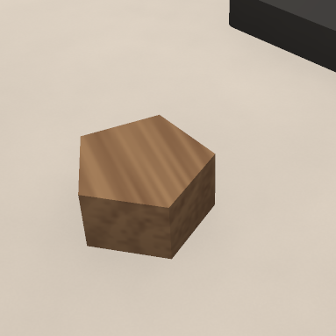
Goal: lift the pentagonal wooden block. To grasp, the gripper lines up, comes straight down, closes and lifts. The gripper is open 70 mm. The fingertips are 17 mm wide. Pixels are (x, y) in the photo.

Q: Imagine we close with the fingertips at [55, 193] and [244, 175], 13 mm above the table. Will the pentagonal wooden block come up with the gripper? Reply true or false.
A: true
